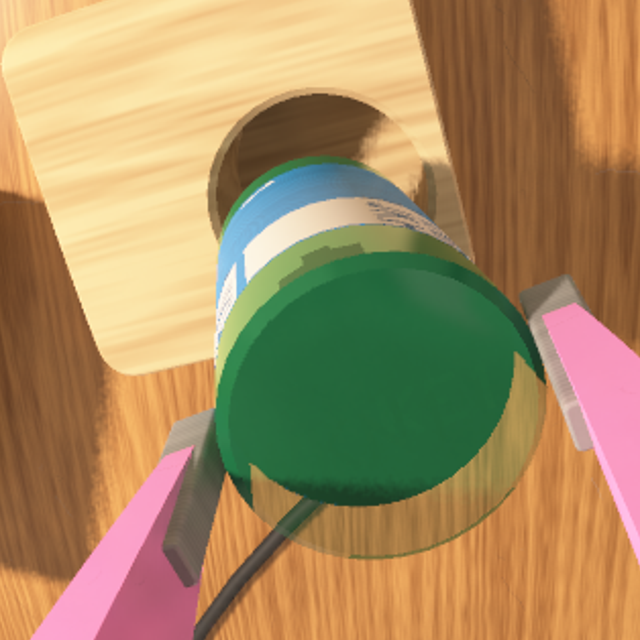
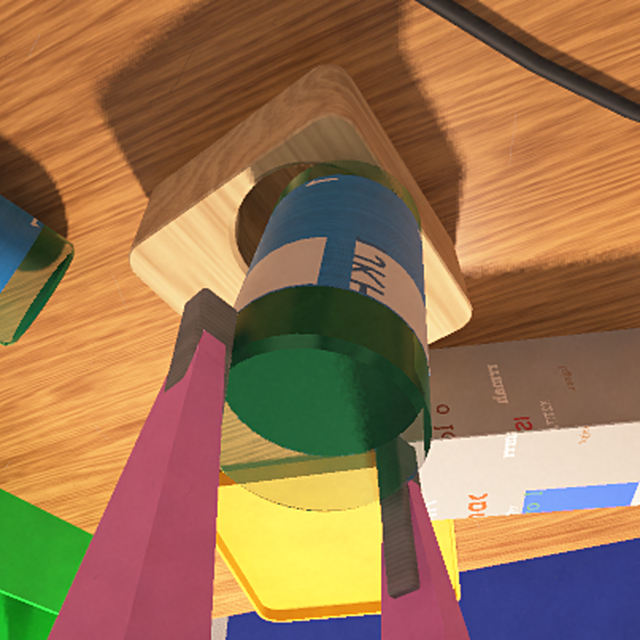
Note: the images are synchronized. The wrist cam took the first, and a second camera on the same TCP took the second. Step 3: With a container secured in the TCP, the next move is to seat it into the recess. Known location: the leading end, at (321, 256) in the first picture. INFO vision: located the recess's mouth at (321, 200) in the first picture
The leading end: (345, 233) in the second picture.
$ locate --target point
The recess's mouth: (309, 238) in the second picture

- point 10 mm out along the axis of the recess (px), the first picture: (319, 211)
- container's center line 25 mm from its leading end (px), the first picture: (331, 283)
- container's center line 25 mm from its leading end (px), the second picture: (339, 267)
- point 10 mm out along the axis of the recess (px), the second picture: (309, 254)
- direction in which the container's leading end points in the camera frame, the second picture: [0.11, -0.62, 0.77]
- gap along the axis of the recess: 4.0 mm
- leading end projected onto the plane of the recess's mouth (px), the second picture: (345, 227)
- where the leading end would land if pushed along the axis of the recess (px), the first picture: (322, 252)
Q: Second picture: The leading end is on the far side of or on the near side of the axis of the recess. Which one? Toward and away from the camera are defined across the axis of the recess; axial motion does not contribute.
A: near side
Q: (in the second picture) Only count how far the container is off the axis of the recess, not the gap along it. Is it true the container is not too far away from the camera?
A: Yes
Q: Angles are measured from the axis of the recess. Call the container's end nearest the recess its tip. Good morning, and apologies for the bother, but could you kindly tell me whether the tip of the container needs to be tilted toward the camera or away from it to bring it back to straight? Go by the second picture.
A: Toward
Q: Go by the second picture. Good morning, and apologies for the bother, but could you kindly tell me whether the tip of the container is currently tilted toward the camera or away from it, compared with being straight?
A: Away
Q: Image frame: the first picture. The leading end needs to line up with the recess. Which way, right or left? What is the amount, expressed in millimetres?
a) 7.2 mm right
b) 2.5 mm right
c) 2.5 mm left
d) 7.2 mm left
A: c
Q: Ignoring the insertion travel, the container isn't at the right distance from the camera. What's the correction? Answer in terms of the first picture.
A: Bring it closer to the camera.
